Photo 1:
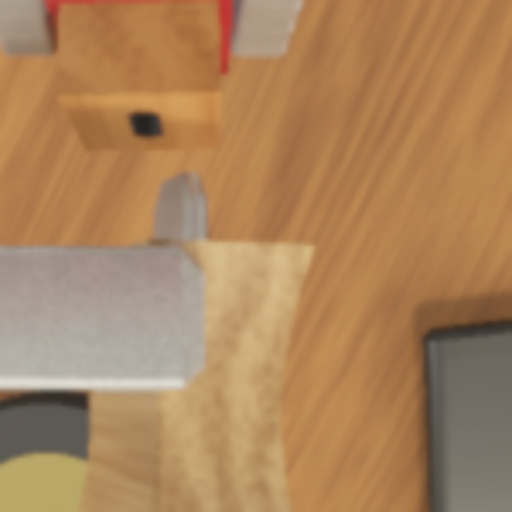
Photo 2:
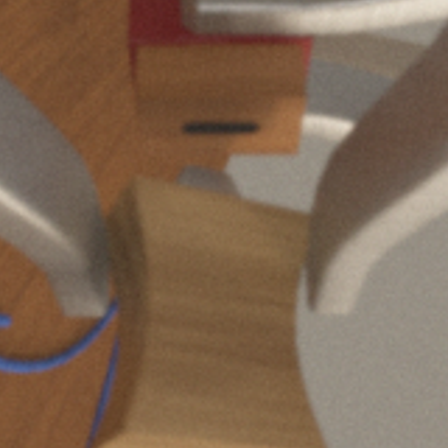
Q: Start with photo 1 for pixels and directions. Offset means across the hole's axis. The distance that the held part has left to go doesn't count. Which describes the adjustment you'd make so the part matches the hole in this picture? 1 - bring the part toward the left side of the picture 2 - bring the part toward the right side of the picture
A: 1

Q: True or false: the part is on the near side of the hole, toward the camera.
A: False

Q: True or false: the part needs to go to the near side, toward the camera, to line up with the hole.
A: True

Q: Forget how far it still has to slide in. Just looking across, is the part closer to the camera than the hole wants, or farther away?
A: farther away
